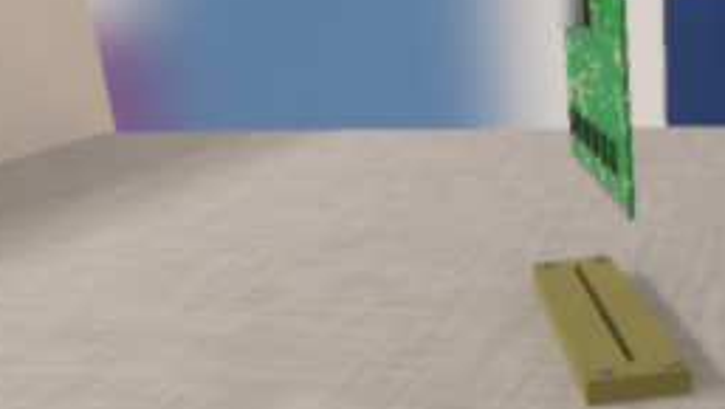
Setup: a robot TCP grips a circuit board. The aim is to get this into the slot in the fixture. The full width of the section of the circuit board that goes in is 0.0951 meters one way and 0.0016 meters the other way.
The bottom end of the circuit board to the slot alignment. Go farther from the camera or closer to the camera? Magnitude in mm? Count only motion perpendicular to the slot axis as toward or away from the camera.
Hard to tell from this view: probably between 2 mm closer and 10 mm farther. A closer look or another angle would help.
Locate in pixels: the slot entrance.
(600,307)
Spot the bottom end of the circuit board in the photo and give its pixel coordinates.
(599,183)
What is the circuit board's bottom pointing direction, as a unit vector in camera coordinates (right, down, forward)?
[0.08, 0.94, 0.34]
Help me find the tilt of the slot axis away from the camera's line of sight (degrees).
69°
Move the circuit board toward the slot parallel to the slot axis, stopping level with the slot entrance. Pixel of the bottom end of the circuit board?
(604,308)
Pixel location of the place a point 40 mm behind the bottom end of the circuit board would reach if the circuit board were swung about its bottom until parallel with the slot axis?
(594,61)
